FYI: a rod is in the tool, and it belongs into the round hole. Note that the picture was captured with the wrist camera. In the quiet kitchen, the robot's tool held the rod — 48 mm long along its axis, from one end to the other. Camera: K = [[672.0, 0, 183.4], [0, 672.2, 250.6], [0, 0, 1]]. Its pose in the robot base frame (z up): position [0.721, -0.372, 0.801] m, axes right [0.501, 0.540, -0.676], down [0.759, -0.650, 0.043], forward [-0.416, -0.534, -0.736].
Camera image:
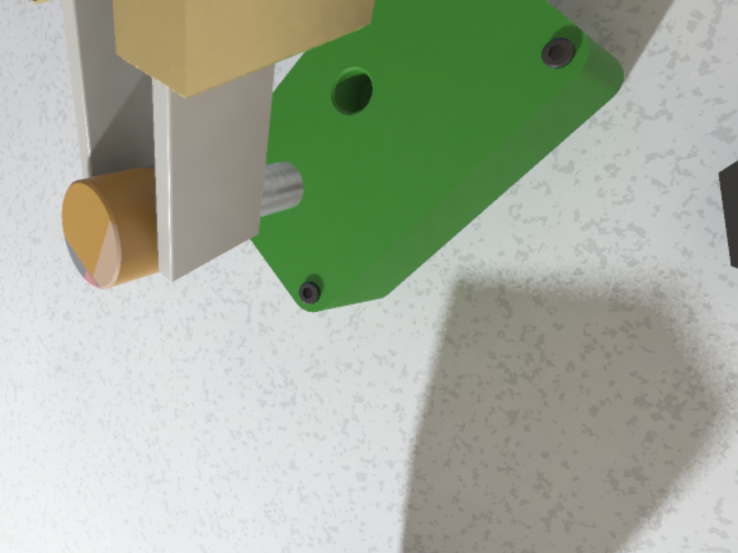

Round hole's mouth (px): [351, 91]
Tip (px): [285, 185]
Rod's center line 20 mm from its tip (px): [213, 203]
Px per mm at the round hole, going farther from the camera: 3.6
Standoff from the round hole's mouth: 3.03 cm
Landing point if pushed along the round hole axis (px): [355, 188]
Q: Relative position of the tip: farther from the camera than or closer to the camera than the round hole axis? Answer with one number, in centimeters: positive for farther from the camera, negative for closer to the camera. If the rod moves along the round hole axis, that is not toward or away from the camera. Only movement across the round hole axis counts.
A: -0.63
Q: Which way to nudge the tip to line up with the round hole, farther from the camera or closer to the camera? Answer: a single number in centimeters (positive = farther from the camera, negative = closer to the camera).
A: 0.63
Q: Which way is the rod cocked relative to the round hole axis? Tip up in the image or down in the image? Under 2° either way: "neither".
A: Up
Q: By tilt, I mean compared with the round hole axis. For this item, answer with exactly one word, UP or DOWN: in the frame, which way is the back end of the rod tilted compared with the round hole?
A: DOWN
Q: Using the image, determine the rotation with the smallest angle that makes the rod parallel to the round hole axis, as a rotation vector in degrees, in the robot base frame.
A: [-16, -1, 0]
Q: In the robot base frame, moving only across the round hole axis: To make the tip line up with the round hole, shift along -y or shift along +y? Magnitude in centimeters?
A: 1.52 cm +y
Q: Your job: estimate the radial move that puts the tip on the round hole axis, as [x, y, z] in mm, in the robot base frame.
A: [-18.4, 15.2, 0.0]
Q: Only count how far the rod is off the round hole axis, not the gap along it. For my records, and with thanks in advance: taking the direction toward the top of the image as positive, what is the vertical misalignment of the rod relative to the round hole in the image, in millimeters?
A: -23.0 mm
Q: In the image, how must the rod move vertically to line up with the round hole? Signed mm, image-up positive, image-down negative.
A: +23.0 mm
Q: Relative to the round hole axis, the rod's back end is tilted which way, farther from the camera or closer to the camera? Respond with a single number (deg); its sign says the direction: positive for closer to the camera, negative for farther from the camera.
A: -8
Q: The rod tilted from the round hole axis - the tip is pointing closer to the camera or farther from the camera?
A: Closer
